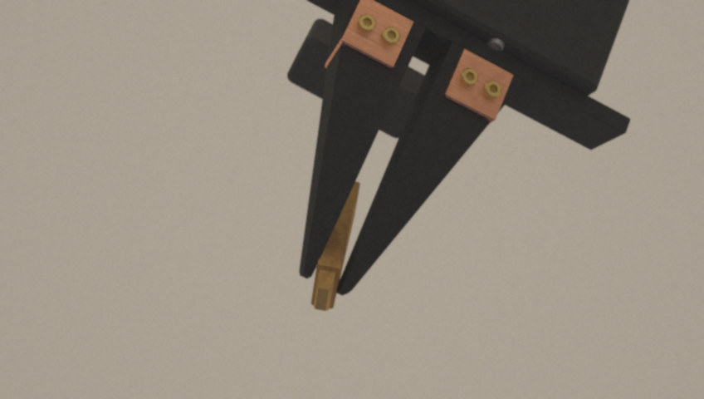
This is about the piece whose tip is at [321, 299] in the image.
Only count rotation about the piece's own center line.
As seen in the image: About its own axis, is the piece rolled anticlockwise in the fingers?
yes
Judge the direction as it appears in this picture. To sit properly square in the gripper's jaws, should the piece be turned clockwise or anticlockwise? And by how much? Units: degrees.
19° clockwise
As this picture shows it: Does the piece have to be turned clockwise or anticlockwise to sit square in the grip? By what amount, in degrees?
19° clockwise
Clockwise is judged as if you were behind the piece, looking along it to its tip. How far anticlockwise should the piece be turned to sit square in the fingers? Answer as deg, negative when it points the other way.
+19
